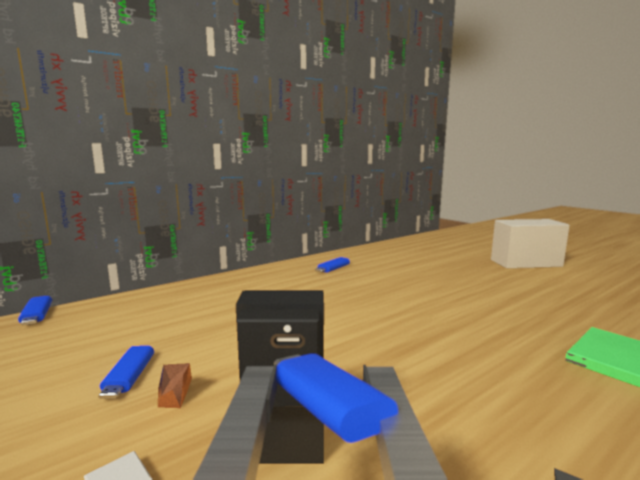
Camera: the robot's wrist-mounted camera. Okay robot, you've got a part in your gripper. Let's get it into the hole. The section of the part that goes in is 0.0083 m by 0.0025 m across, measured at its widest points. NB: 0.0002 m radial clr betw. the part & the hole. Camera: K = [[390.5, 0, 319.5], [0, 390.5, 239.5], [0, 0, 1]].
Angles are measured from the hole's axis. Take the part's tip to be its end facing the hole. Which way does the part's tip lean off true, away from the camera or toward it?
Away
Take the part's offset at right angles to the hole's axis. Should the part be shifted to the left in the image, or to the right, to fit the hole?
It should be shifted to the left.
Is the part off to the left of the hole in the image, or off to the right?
It's off to the right.
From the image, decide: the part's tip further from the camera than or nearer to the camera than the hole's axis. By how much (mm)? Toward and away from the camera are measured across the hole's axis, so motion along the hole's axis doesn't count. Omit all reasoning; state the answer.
0.5 mm further
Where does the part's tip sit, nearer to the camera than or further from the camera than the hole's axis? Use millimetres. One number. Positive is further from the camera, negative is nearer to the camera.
0.5
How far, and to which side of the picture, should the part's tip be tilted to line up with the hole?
25.9° to the right
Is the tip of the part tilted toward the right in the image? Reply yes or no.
no
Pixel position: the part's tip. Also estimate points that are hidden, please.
(287, 361)
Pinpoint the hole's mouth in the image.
(287, 340)
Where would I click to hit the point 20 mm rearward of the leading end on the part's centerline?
(321, 385)
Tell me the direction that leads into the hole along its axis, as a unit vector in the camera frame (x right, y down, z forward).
[-0.01, -0.23, 0.97]
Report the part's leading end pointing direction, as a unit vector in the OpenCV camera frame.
[-0.48, -0.01, 0.88]
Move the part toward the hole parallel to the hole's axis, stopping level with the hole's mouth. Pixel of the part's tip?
(290, 342)
